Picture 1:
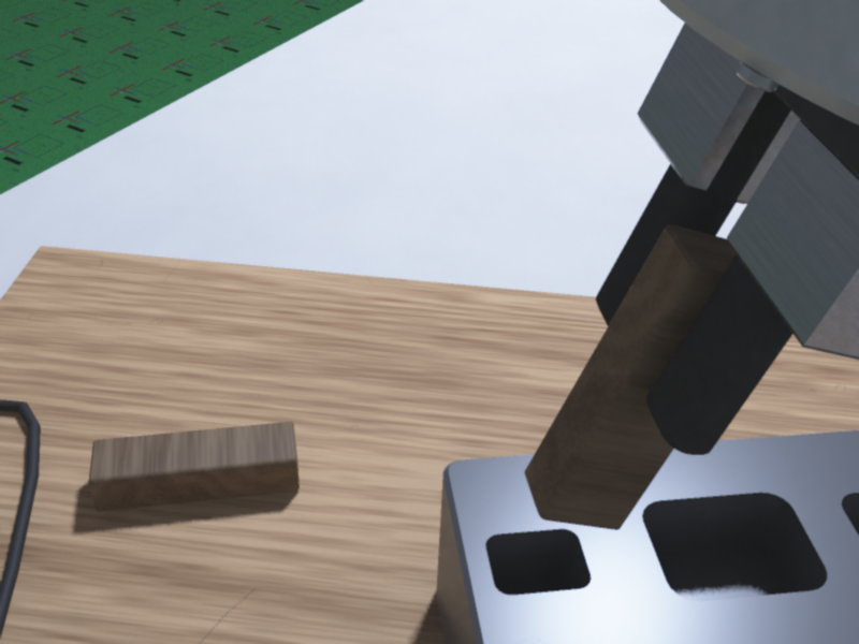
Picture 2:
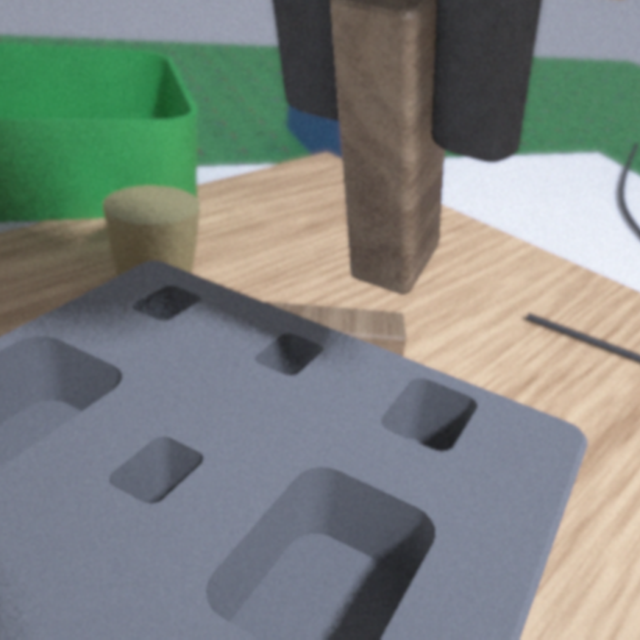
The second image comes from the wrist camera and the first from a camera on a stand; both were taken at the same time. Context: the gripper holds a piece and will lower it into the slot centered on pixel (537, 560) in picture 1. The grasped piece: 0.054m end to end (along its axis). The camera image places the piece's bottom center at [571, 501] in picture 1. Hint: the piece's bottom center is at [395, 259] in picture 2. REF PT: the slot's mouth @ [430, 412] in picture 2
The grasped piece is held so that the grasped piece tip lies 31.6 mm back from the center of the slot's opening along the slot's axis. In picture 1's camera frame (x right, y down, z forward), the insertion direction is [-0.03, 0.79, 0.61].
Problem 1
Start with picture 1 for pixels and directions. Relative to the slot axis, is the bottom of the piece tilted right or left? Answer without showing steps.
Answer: Left
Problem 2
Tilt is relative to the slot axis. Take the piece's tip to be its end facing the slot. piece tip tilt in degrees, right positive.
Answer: -18
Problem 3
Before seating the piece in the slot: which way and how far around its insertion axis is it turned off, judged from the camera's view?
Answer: counterclockwise 2°
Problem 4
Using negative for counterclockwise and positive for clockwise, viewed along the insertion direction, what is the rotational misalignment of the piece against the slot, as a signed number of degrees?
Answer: -2°
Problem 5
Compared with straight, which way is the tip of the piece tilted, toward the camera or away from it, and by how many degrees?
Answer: Toward the camera, 8°
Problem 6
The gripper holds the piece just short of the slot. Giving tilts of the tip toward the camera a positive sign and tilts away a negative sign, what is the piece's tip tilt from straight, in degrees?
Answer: +8°
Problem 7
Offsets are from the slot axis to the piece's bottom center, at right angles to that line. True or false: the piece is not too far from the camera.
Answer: True
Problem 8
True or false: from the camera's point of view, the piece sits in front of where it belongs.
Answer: True
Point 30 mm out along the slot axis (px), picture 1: [553, 456]
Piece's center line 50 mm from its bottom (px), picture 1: [712, 274]
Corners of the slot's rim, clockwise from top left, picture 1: [482, 535], [575, 527], [595, 587], [496, 596]
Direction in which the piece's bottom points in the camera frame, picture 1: [-0.35, 0.77, 0.52]
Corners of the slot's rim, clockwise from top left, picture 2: [415, 374], [482, 400], [447, 456], [375, 424]
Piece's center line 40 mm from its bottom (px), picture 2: [395, 71]
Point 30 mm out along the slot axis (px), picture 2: [456, 288]
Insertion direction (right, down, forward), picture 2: [-0.14, 0.86, 0.49]
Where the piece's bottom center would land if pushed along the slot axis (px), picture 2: [375, 389]
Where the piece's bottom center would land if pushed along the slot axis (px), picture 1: [552, 612]
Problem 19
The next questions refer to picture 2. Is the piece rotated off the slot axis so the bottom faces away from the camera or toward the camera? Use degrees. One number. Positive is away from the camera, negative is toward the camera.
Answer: 19
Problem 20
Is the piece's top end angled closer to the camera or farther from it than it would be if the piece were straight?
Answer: It's angled closer to the camera.
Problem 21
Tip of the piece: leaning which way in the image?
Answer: Right
